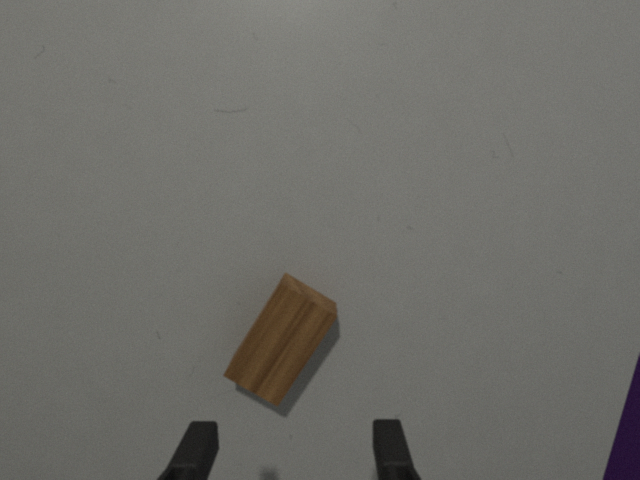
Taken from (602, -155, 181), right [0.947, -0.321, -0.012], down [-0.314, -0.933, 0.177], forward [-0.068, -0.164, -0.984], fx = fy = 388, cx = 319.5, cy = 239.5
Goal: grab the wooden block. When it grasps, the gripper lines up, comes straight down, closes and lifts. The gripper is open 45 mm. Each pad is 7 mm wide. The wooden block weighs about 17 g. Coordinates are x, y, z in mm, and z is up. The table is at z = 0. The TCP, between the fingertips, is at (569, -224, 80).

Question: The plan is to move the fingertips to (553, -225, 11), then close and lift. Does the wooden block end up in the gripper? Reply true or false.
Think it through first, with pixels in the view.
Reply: Open fingertips: (225, 349) and (320, 347)
Their height above the table: 11 mm
Way in: clear.
The fingers overlap it by 7 mm from their tips.
Width at the pads: 39 mm
Once gripped, the pads press on it about 15° from head-on.
Weight: about 17 g
Center of mass: (281, 338), 5 mm horizontally from the middle of where it's gripped
The pads can hold that.
Answer: true

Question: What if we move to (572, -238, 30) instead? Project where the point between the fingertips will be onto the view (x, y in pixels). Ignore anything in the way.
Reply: (320, 380)

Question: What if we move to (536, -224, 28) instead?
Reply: (232, 375)

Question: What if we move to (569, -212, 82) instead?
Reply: (280, 401)

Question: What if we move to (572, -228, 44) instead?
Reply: (311, 379)

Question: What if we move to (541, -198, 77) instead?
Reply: (175, 378)
